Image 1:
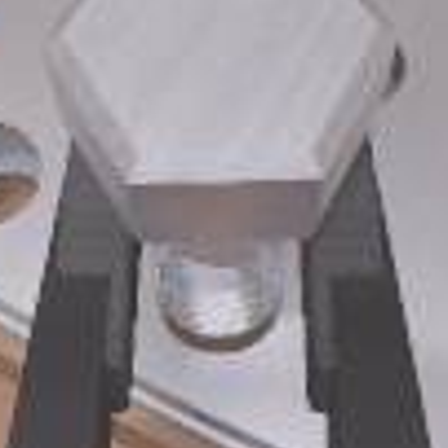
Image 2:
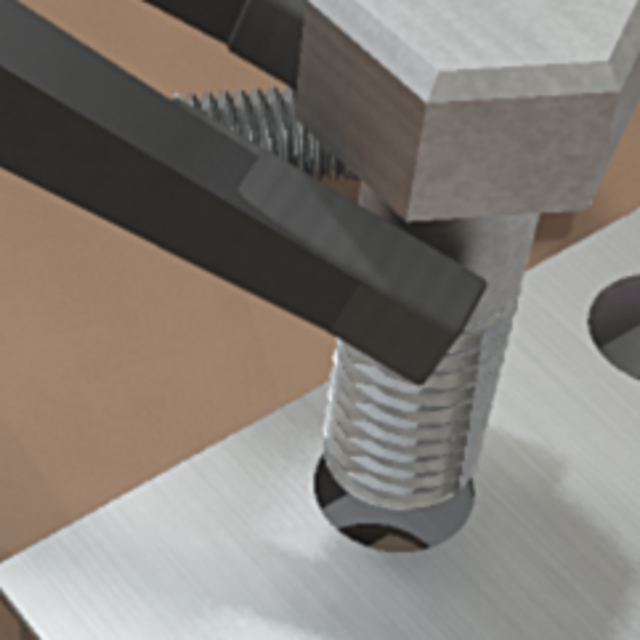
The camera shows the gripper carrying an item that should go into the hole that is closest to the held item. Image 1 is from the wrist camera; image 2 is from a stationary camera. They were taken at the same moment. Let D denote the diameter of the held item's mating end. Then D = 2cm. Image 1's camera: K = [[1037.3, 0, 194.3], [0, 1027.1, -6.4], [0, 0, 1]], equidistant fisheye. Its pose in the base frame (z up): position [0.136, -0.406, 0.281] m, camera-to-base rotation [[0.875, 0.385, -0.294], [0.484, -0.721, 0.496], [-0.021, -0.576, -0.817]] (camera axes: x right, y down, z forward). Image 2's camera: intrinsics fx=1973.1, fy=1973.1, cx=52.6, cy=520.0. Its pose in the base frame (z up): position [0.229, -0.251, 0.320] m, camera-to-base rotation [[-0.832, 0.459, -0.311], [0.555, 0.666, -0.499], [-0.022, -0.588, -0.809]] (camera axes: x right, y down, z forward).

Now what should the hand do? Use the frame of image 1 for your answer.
It's lined up and straight, so slide it straight in.
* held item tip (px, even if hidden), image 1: (219, 282)
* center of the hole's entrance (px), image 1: (219, 295)
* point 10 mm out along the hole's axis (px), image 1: (219, 276)
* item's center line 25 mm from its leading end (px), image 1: (220, 224)
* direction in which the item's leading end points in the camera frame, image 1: [0.02, 0.58, 0.82]
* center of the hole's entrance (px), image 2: (393, 487)
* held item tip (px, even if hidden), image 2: (399, 452)
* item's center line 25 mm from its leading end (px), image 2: (425, 320)
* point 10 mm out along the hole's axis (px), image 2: (402, 439)
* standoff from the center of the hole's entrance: 7 mm
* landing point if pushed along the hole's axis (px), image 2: (392, 486)
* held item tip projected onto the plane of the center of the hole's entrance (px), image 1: (219, 296)
